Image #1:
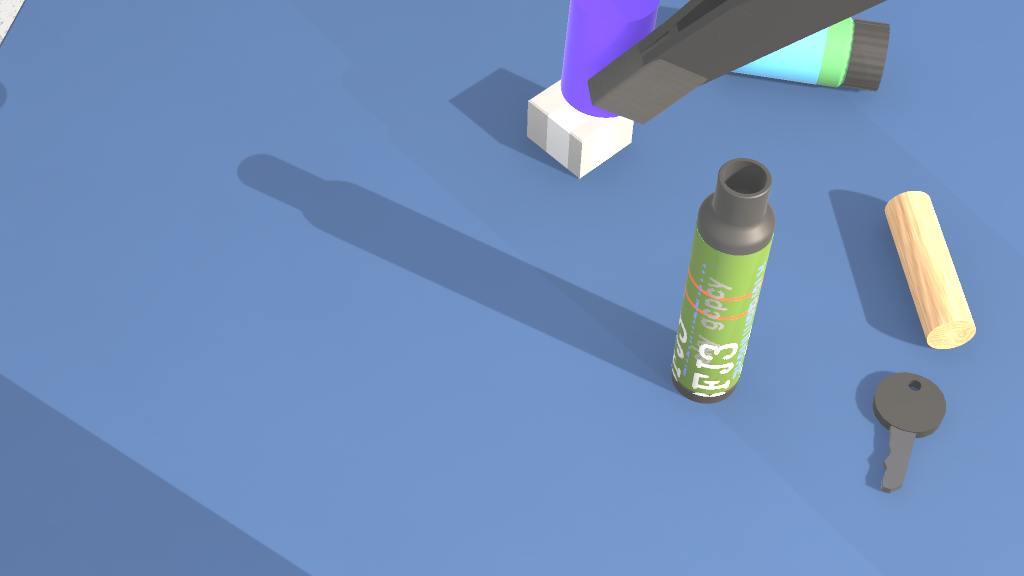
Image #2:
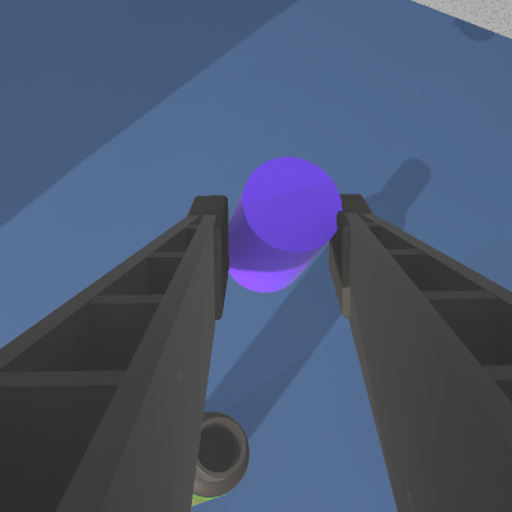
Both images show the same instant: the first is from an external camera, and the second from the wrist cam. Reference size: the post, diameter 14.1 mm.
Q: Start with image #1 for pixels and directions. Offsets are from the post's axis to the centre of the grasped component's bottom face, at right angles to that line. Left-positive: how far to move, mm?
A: -38.7 mm
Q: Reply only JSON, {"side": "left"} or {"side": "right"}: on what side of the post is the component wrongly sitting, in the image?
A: {"side": "left"}
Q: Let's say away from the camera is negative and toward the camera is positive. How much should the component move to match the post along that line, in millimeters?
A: -7.4 mm
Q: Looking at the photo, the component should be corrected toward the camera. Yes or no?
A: No
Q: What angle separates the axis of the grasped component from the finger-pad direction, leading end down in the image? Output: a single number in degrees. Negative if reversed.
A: 11
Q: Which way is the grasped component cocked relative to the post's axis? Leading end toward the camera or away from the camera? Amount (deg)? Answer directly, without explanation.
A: 1° toward
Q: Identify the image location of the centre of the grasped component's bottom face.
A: (601, 89)
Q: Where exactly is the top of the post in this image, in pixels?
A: (745, 177)
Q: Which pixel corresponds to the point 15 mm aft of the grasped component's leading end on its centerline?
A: (608, 42)
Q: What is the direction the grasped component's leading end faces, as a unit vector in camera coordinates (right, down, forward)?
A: [-0.06, 0.62, 0.78]
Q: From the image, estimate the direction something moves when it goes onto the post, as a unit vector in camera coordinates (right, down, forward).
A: [-0.01, 0.61, 0.79]
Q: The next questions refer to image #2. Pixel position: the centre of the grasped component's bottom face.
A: (263, 250)
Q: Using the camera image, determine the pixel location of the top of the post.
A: (218, 446)
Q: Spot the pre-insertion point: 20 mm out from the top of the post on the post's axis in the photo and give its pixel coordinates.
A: (230, 436)
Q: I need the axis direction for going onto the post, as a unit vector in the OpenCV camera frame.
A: [-0.19, 0.50, 0.84]
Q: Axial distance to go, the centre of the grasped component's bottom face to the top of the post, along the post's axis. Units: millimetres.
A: 32.5 mm
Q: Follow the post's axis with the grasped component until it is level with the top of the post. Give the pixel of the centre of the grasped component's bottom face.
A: (241, 291)
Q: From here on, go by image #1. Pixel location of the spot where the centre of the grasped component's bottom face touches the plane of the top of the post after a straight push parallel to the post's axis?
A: (594, 178)
